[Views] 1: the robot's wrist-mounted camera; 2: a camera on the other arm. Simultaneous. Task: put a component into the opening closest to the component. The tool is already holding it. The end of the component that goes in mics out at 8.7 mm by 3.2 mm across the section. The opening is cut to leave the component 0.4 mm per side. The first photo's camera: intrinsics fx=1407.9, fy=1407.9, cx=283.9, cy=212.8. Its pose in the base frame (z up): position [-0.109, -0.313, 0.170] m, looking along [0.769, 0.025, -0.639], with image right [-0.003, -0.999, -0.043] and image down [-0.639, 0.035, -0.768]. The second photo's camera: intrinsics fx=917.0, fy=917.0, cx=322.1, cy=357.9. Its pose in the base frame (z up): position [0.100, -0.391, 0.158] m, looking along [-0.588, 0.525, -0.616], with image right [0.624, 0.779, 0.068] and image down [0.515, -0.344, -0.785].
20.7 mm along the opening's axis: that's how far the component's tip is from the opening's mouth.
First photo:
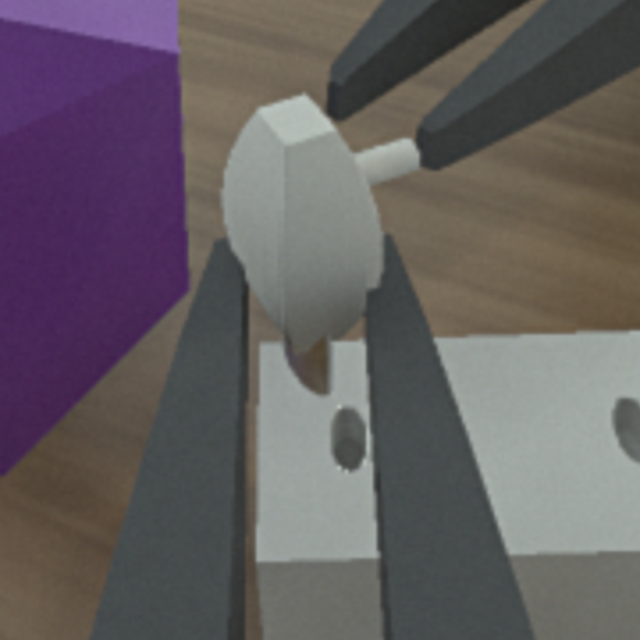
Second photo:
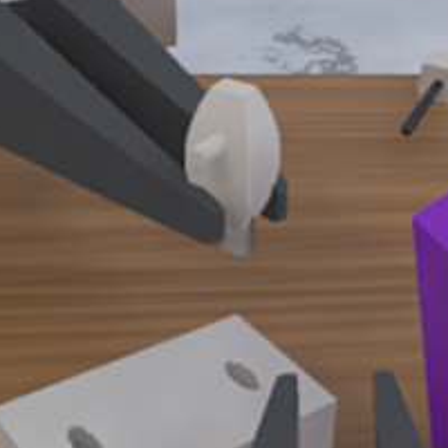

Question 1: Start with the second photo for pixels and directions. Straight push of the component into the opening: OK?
Not yet. Roll the component 25 deg clockwise, as seen from its rear end. Shift the component 2.0 mm right and 9.8 mm towards the camera. Then guide it straight in.
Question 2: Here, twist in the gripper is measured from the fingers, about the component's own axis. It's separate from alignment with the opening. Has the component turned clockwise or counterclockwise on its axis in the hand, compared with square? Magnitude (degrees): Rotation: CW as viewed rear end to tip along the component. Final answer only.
Counterclockwise, 25 deg
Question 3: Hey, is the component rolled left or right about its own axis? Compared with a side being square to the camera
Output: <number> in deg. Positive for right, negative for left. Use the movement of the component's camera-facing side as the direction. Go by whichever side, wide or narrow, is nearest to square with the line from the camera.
-30
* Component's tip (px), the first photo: (307, 368)
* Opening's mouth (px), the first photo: (348, 437)
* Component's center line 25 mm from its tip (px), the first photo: (298, 162)
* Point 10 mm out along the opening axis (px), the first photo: (347, 374)
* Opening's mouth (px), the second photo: (242, 375)
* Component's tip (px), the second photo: (232, 249)
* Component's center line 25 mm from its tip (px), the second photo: (233, 114)
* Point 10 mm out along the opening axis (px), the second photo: (242, 331)
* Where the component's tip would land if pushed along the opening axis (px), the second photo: (231, 342)
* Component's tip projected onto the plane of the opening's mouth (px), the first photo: (314, 504)
